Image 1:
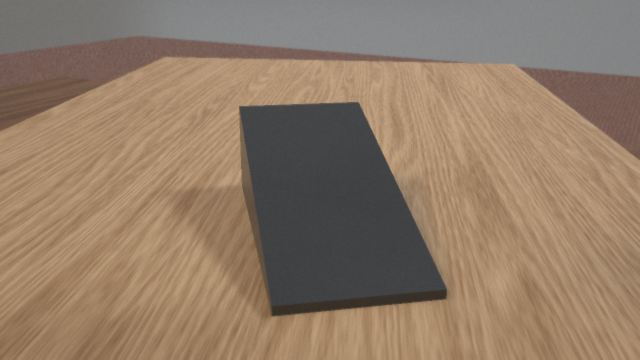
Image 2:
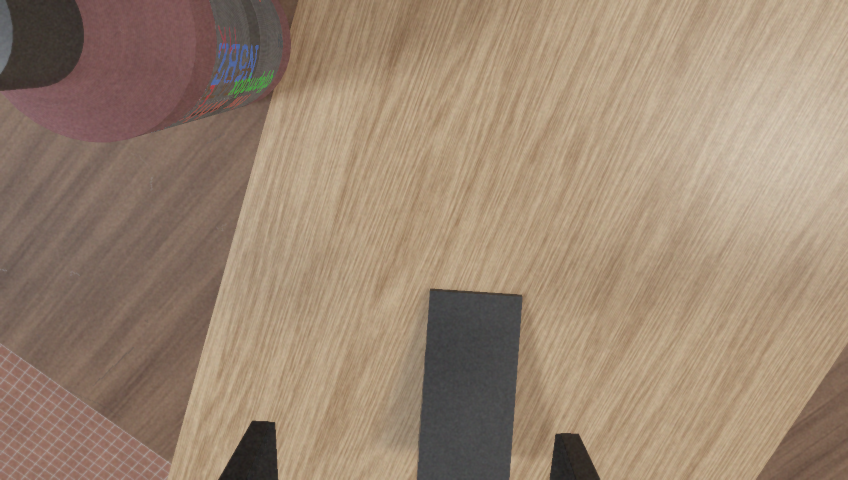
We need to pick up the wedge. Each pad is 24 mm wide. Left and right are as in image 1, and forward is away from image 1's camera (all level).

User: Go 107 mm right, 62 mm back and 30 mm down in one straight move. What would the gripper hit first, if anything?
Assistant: Nothing
